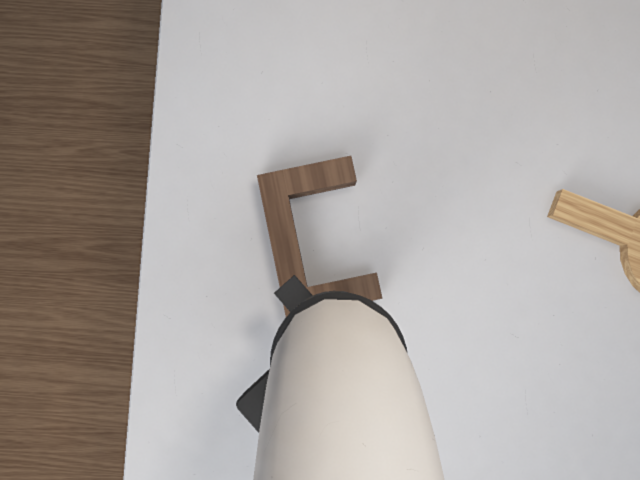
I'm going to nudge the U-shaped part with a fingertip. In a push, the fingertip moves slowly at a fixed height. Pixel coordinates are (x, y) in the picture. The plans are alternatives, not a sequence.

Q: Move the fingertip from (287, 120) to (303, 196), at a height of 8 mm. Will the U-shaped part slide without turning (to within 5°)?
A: Yes

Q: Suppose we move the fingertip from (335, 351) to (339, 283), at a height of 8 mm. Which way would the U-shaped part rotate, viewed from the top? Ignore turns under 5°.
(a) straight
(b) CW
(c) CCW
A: c

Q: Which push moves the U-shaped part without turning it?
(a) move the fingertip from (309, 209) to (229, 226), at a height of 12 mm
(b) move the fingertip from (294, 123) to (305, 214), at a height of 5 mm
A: (b)
